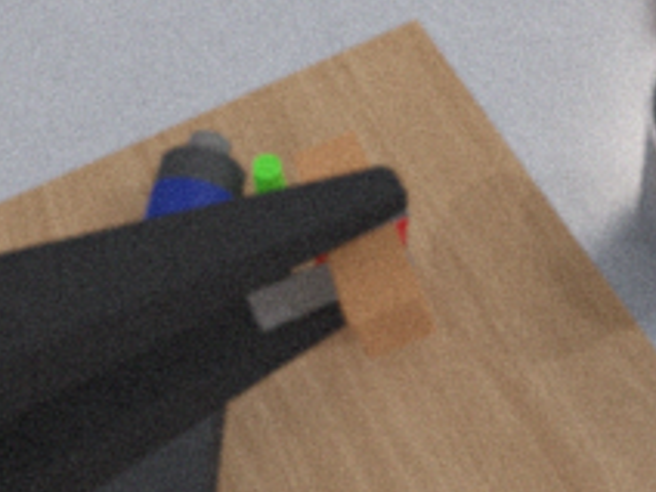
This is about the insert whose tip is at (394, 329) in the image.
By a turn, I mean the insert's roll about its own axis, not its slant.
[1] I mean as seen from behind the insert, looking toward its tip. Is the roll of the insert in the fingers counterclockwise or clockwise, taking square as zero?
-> Clockwise

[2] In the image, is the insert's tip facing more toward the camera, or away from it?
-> Toward

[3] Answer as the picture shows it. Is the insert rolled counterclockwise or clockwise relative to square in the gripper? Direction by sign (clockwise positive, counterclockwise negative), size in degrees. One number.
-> -12

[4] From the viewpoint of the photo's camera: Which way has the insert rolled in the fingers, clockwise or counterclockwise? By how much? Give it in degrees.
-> 12° counterclockwise

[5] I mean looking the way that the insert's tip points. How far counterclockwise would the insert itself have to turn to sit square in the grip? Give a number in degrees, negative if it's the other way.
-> 12
